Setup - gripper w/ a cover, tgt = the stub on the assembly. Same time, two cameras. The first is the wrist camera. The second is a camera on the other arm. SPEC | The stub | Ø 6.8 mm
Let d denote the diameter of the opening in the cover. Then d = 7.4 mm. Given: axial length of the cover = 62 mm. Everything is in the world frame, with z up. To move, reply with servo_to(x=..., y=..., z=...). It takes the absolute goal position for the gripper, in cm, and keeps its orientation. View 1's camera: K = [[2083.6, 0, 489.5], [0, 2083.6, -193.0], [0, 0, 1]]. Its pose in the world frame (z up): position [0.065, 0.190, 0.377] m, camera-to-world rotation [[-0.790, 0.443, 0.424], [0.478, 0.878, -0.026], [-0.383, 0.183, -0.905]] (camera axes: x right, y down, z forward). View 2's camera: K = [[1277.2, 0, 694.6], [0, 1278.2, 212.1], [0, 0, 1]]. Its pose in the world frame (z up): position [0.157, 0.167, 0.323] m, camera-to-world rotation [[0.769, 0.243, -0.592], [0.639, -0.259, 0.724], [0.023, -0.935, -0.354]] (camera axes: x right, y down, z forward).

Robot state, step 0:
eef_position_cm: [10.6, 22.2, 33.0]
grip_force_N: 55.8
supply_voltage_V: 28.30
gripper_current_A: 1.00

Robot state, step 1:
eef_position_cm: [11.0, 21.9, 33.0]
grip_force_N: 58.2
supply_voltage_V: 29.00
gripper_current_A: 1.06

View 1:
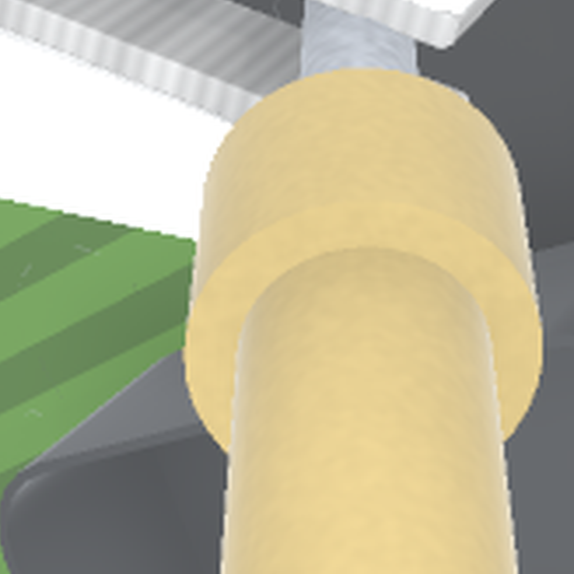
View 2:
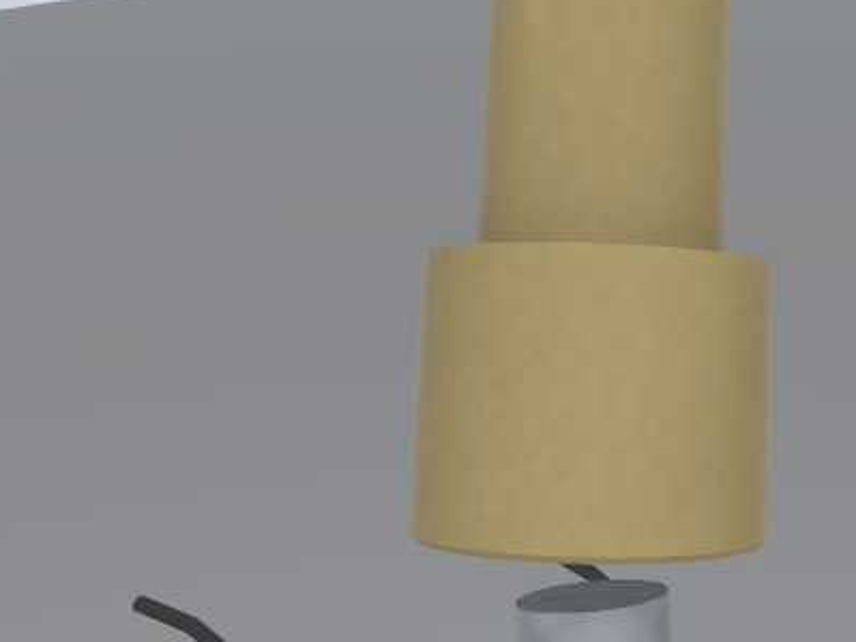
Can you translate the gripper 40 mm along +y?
servo_to(x=11.0, y=25.9, z=33.0)
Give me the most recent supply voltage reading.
29.00 V
